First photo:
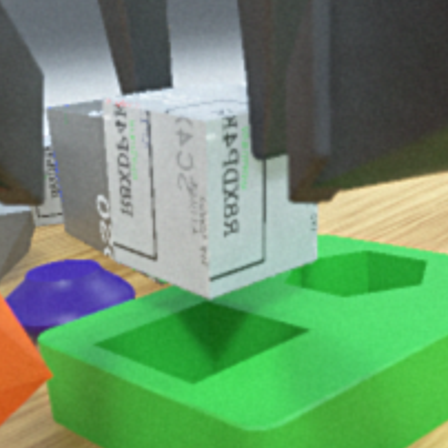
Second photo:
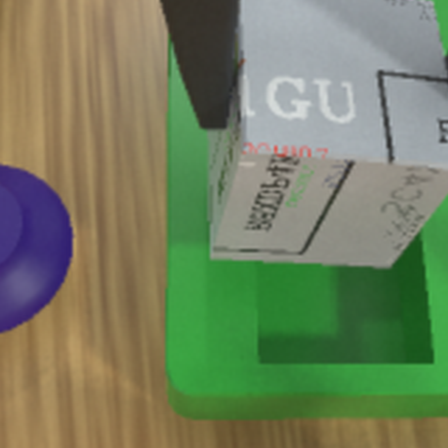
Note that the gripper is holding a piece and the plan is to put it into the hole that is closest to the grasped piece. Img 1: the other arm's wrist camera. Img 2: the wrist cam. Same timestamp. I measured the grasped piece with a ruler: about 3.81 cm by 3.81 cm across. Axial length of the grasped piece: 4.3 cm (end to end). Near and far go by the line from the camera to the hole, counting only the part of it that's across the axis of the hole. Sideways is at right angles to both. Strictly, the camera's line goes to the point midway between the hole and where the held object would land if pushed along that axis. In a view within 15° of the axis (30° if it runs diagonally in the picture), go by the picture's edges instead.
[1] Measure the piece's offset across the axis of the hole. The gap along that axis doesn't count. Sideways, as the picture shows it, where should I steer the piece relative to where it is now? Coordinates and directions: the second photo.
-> Further right
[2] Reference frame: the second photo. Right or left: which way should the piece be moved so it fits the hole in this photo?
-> right
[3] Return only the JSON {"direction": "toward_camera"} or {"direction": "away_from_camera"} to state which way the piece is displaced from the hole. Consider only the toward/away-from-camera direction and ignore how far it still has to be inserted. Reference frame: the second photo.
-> {"direction": "away_from_camera"}
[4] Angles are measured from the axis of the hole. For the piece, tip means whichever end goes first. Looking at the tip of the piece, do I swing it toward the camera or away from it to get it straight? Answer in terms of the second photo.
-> Away
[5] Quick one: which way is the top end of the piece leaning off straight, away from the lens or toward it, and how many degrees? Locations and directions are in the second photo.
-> Away from the lens, 3°
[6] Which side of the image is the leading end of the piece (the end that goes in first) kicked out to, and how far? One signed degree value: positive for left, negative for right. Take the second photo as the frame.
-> 5°
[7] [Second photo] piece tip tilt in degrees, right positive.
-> -5
